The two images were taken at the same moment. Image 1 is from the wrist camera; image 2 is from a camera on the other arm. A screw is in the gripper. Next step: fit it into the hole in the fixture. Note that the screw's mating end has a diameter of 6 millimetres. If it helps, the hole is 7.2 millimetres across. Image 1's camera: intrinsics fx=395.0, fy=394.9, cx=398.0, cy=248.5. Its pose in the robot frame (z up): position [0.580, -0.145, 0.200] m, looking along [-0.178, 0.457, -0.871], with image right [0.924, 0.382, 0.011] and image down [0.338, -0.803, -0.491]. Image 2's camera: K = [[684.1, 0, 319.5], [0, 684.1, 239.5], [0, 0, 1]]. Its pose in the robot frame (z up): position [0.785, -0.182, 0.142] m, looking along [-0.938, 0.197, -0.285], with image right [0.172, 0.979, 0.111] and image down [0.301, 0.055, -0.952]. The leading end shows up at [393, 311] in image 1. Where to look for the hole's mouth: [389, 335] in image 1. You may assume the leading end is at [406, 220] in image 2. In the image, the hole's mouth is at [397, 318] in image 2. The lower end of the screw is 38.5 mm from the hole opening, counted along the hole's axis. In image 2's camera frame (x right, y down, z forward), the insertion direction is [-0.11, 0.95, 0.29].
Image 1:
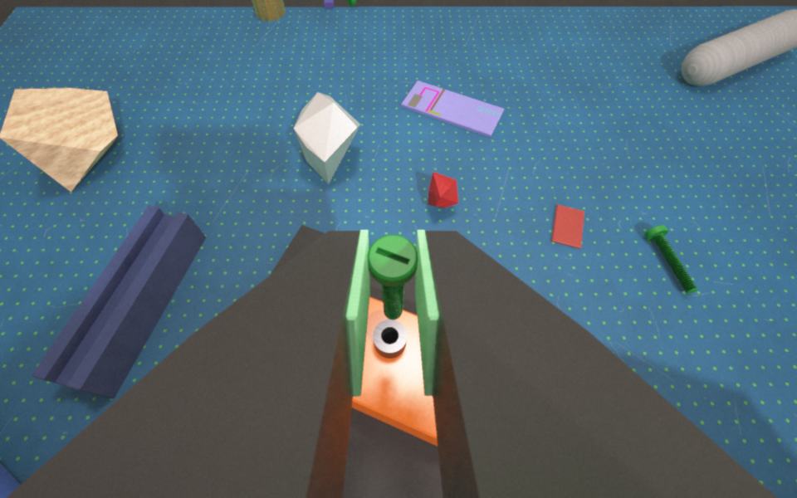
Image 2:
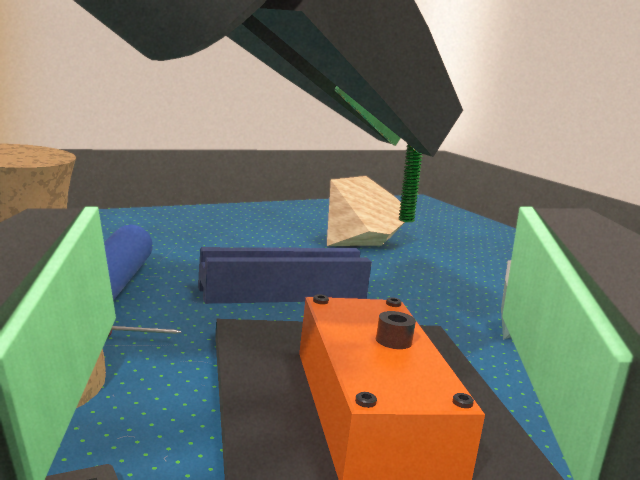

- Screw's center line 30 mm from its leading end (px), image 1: [392, 273]
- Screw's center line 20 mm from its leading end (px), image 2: [412, 164]
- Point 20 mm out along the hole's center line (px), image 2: [405, 267]
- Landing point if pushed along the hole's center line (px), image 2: [391, 321]
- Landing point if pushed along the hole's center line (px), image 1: [393, 345]
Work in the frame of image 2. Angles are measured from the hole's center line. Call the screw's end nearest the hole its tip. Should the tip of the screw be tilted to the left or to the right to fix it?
The tip should be tilted to the left.
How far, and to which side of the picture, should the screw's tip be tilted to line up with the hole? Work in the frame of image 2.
2° to the left
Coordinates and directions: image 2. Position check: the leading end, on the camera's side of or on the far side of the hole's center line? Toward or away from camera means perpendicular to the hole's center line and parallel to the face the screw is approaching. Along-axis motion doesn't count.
Camera's side
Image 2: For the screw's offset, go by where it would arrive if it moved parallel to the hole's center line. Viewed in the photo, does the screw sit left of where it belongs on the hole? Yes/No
Yes
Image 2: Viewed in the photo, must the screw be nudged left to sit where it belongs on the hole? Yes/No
No
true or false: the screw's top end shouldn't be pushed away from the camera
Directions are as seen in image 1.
false
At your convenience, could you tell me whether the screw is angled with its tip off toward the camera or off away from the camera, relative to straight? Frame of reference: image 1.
Away
